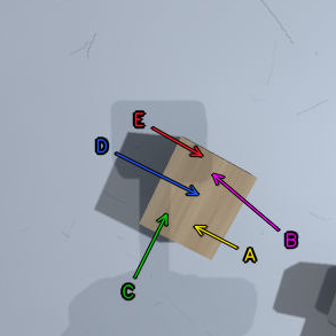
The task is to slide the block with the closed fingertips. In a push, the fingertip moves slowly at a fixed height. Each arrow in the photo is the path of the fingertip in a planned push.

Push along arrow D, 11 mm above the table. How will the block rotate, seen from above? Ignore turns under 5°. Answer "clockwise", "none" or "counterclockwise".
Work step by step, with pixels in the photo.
The push goes from (116, 153) to (197, 194).
In the photo, it goes mostly right.
The center of mass is at (197, 196).
The push's line passes through the center of mass.
Pushing right, through the center of mass, slides it with almost no turn.
Answer: none
